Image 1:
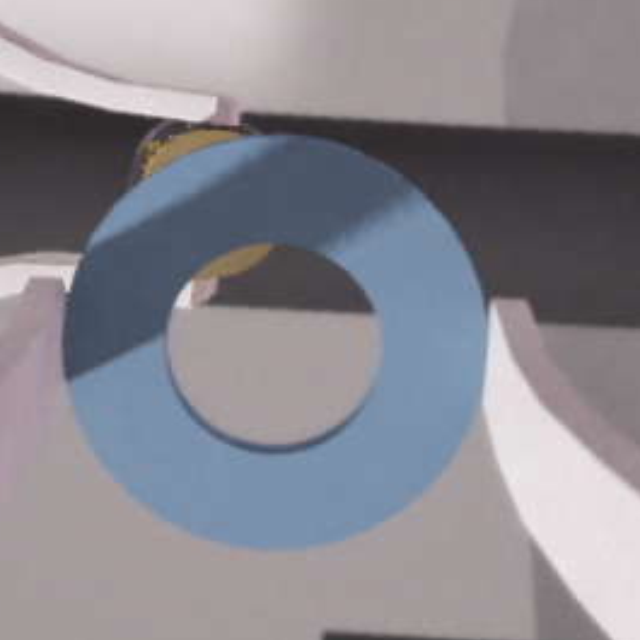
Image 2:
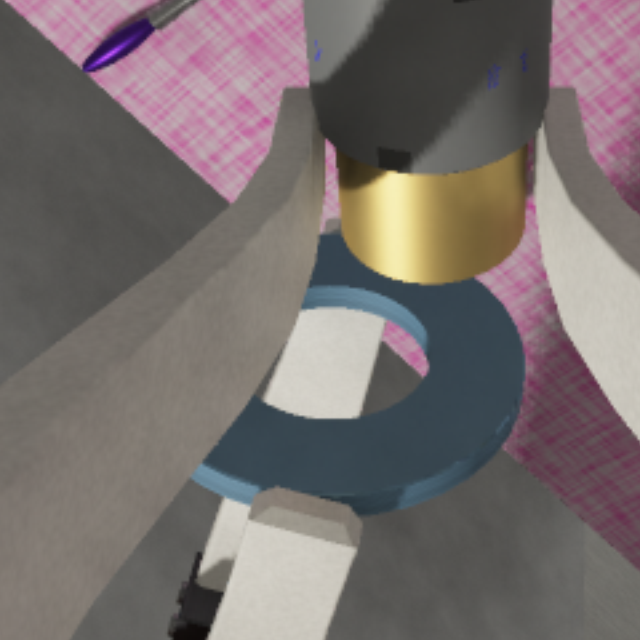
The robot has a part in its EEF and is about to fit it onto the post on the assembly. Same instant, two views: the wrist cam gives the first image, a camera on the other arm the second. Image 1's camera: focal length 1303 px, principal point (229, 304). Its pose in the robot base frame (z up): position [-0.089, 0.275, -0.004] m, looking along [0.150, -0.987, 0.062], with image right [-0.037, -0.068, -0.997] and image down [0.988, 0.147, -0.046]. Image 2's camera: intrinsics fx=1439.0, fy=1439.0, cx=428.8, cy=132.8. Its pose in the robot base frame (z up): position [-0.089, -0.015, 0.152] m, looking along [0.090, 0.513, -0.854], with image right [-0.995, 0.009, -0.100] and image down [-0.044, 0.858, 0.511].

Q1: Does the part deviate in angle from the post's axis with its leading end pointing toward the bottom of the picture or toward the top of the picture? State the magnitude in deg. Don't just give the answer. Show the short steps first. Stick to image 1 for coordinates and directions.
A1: Leading end at (273, 343)
10 mm back along its center line: (272, 363)
If it were straight, that would be at (281, 358)
The difference has a component of 5.1 px toward the bottom of the picture
At about 8.16 px/mm, that's 5.1 / 8.16 = 0.6 mm
Its rear end leans asin(0.6 / 10) = 3° that way, so its leading end points toward the top of the picture
Answer: up, 3 degrees

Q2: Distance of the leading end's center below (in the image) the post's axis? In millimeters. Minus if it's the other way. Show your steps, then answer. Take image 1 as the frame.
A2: Leading end at (273, 343), post at (213, 204)
Gap along the axis ≈ 30.6 mm
Pushed straight on, it lands at (255, 306)
Its miss has a component of 102.2 px toward the bottom of the picture
Scale that way ≈ 6.63 px/mm
Offset = 102.2 / 6.63 = 15.4 mm
Answer: +15.4

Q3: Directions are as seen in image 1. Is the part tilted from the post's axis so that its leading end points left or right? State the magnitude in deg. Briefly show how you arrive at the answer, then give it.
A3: Leading end at (273, 343)
10 mm back along its center line: (272, 363)
If it were straight, that would be at (281, 358)
The difference has a component of 8.4 px left
At about 8.28 px/mm, that's 8.4 / 8.28 = 1.0 mm
Its rear end leans asin(1.0 / 10) = 6° that way, so its leading end points right
Answer: right, 6 degrees
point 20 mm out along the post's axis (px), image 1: (219, 215)
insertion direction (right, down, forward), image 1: [-0.06, -0.15, 0.99]
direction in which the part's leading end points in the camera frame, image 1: [0.05, -0.21, 0.98]
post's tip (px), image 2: (433, 219)
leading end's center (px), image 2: (332, 348)
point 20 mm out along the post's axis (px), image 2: (436, 337)
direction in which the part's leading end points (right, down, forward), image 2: [0.05, -0.84, -0.54]
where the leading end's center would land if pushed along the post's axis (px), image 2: (316, 176)

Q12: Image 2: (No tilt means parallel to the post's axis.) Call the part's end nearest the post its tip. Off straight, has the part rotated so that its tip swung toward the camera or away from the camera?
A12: Away from the camera

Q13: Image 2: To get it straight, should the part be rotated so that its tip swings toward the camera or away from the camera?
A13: Toward the camera
